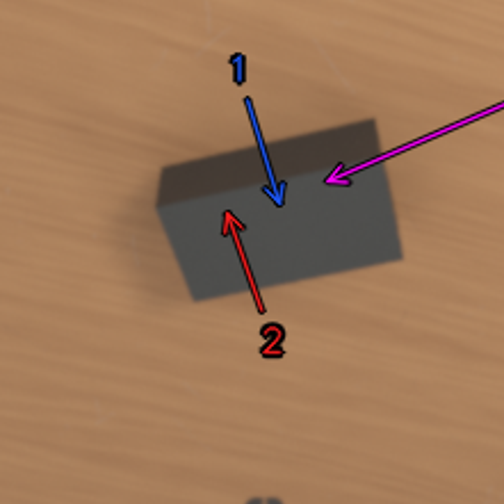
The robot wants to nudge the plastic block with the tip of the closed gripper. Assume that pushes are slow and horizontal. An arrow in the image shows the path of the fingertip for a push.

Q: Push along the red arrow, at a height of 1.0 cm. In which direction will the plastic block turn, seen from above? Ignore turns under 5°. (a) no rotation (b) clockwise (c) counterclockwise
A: b
